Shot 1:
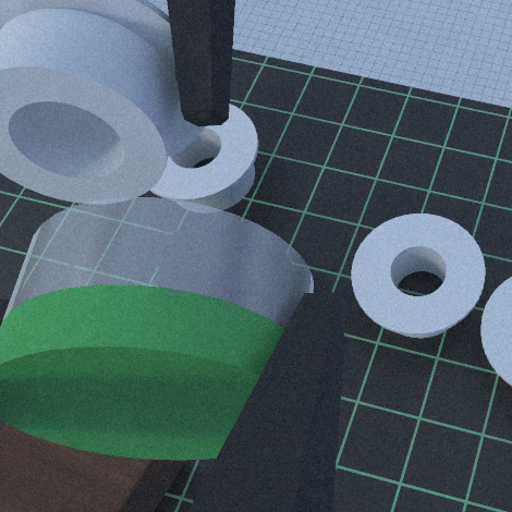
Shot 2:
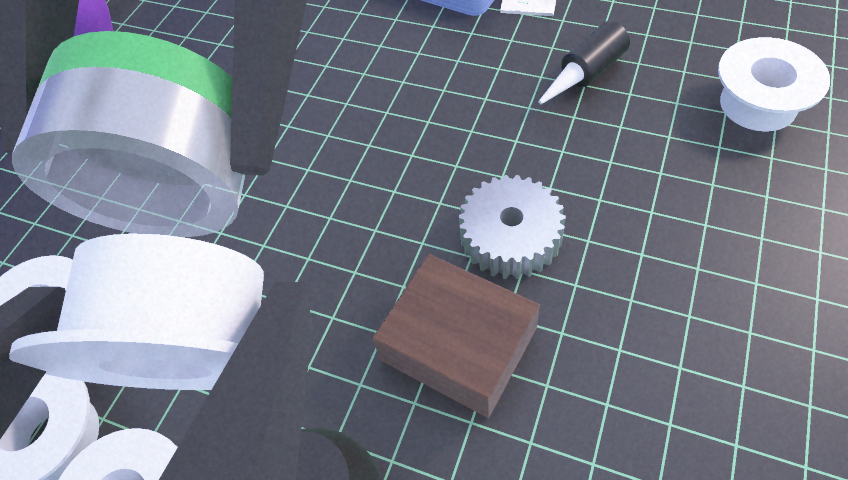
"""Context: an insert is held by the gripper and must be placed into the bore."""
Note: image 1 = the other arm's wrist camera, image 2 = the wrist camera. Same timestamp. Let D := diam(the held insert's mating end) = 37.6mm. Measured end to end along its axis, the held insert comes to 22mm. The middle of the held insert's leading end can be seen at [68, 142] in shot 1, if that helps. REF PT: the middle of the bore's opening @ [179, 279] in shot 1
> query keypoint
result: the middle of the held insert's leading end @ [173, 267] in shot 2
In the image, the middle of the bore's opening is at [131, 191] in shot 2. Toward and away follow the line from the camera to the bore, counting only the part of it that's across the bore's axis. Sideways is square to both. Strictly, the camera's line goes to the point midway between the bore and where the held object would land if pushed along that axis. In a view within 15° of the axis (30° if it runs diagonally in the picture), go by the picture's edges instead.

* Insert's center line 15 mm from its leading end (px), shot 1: [86, 95]
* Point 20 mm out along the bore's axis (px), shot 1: [196, 201]
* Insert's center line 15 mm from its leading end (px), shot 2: [162, 336]
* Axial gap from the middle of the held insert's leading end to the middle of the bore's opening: 26.4 mm
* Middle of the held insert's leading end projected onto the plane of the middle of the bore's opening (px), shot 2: [198, 163]
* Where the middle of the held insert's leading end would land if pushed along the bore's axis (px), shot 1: [30, 247]

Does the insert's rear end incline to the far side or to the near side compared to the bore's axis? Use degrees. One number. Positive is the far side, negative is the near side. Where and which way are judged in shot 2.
2

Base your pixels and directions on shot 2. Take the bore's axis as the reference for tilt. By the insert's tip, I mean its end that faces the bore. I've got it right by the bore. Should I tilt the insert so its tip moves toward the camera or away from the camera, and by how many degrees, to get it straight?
Tip away from the camera, 2°

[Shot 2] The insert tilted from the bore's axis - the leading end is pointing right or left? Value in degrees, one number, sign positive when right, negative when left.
-4

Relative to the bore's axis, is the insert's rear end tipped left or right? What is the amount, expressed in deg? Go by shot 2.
4° right

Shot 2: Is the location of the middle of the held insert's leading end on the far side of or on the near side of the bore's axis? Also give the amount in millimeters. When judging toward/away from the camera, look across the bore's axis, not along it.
23.1 mm to the near side

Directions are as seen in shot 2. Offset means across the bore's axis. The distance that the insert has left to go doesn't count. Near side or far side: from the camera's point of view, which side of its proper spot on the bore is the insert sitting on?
Near side

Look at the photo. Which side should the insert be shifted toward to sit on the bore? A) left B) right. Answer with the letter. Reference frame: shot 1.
B

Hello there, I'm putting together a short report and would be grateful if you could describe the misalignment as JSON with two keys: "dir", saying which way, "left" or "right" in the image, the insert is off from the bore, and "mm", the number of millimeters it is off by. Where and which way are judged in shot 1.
{"dir": "left", "mm": 26.4}
